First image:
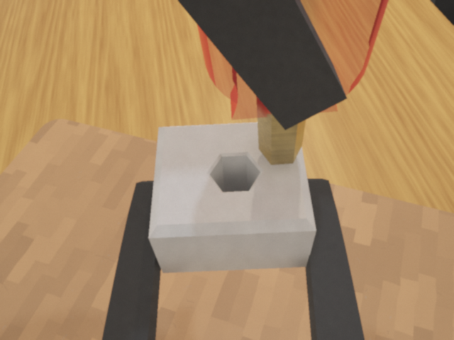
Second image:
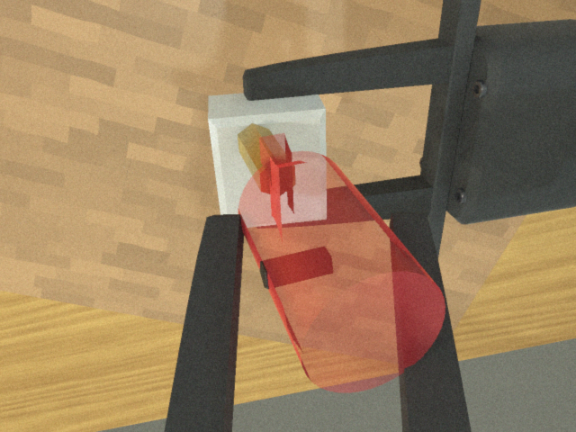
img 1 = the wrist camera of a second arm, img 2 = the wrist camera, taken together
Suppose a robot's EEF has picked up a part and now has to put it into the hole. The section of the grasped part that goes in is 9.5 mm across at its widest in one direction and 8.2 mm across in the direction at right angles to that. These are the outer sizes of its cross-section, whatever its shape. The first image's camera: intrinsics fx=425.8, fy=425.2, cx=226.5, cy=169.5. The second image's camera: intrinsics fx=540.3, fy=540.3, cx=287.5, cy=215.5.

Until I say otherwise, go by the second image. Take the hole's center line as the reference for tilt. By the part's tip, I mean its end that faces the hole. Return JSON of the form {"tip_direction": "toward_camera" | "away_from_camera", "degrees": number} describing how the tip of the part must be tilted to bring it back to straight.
{"tip_direction": "away_from_camera", "degrees": 4.3}

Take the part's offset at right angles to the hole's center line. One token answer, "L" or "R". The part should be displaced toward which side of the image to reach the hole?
R

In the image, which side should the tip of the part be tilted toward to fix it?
Right

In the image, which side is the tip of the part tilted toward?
Left

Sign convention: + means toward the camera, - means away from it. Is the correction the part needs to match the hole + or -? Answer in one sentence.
The correction is -.

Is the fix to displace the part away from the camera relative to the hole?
Yes
